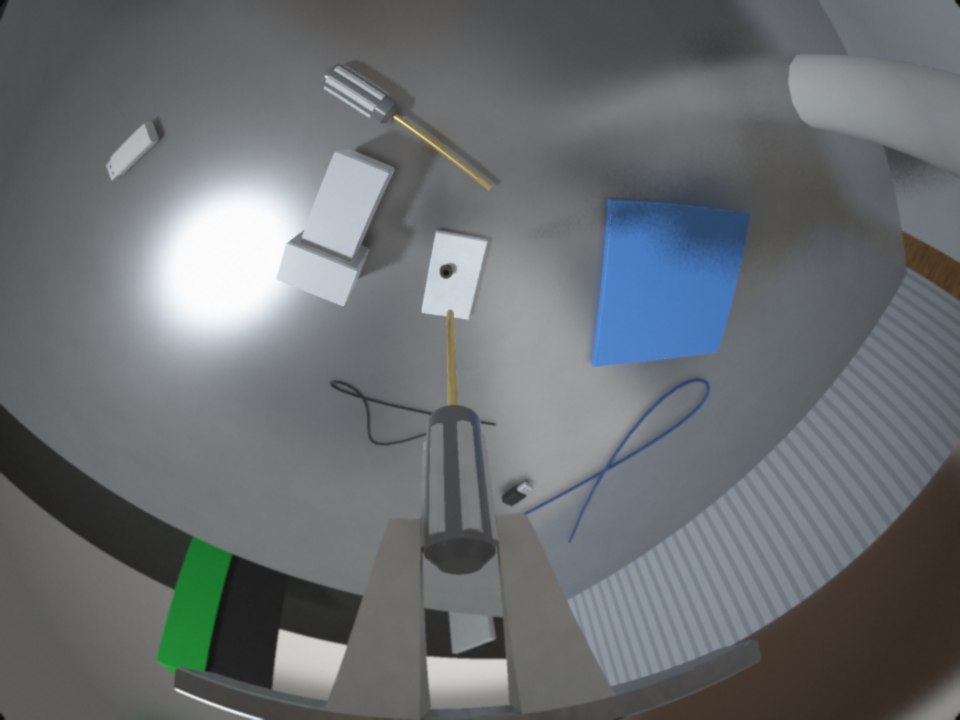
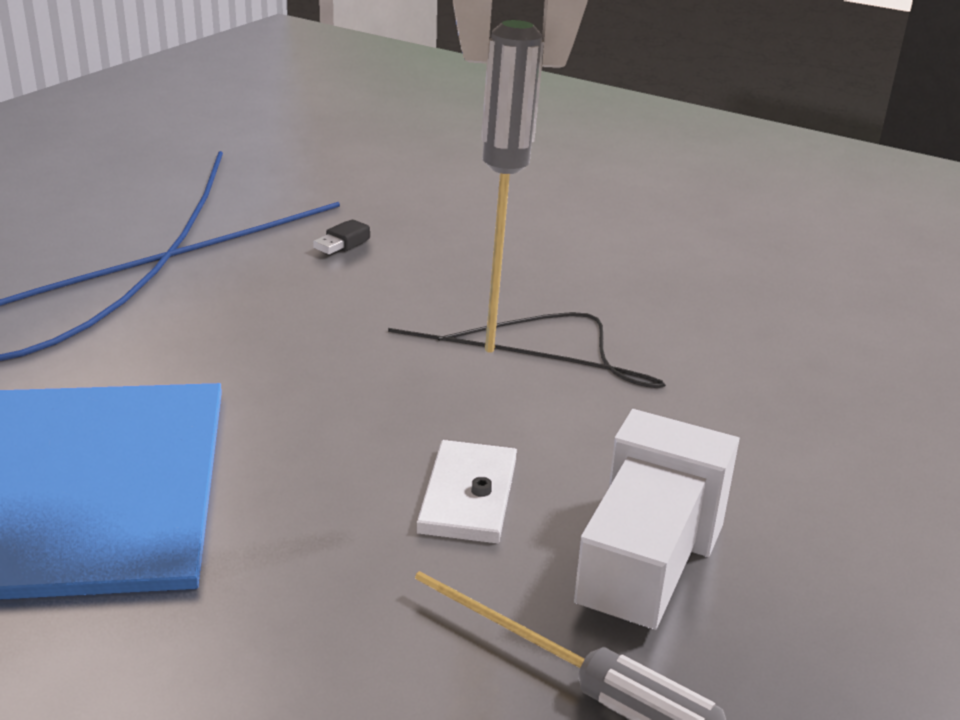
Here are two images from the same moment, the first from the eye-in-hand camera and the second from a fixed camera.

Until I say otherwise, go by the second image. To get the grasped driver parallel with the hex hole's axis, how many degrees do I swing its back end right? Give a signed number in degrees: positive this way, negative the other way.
-2

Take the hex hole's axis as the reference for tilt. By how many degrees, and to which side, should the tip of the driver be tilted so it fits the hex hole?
2° to the right

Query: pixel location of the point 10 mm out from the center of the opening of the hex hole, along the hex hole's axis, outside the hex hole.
(482, 462)

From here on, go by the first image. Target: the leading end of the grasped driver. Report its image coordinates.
(450, 312)

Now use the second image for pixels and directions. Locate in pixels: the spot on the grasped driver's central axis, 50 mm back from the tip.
(500, 224)

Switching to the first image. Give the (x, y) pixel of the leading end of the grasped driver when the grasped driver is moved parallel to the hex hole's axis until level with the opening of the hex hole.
(446, 268)

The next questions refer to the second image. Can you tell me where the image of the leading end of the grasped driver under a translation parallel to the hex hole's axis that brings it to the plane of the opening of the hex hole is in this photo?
(482, 486)

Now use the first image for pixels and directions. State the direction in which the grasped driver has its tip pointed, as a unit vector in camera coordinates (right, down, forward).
[-0.08, -0.56, 0.82]

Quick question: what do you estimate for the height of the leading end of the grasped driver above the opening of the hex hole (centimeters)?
6.2 cm

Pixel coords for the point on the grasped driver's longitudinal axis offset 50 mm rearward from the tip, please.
(452, 377)

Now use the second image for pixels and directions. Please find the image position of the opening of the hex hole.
(481, 482)

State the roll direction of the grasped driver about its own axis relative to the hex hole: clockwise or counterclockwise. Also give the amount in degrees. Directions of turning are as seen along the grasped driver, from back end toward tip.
Unclear from this view: somewhere between 17° clockwise and 28° counterclockwise. I'd look again from closer, or from another side.

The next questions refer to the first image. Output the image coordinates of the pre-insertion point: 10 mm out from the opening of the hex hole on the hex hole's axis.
(446, 278)

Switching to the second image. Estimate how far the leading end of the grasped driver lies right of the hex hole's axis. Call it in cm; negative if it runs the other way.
0.0

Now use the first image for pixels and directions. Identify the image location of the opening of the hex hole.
(446, 272)

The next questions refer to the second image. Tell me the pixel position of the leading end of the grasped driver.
(489, 350)

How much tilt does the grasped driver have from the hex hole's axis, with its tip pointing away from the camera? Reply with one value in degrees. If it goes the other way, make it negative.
-1

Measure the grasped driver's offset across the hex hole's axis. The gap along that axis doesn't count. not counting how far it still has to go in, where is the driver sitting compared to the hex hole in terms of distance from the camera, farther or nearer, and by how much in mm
nearer, 3 mm

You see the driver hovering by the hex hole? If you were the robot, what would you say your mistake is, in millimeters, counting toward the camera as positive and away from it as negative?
+3 mm

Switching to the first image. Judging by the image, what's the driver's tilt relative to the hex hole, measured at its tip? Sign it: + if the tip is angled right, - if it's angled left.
2°
